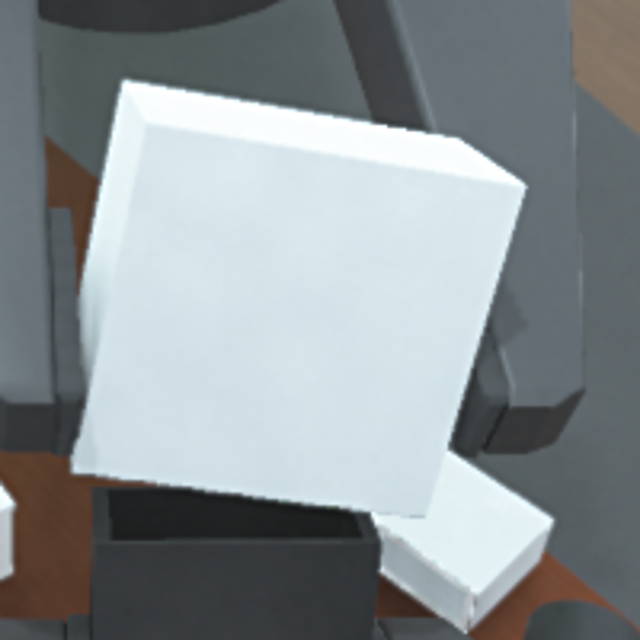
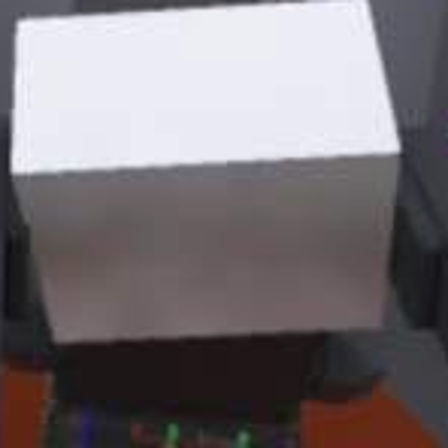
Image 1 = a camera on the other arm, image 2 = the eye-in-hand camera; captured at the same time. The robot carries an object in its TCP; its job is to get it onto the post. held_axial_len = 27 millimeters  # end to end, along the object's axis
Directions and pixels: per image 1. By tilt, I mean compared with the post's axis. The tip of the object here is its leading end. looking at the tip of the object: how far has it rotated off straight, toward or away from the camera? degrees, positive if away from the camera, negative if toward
-5°

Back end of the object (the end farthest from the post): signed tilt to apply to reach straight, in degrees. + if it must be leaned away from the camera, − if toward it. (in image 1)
-5°

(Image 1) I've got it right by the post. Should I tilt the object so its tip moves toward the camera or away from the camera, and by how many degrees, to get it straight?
Tip away from the camera, 5°

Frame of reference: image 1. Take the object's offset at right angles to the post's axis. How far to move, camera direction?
1.9 mm toward the camera.

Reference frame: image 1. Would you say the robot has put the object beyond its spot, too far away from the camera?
Yes

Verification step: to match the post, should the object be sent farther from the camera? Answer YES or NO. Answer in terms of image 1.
NO

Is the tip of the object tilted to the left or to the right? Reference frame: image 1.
The tip is tilted to the left.

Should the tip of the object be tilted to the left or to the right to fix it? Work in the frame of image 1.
The tip should be tilted to the right.

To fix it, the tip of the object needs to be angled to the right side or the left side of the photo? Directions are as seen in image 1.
It needs to be angled to the right side.

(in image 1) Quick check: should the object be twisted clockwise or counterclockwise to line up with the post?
clockwise

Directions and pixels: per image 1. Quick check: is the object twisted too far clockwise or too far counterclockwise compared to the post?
counterclockwise
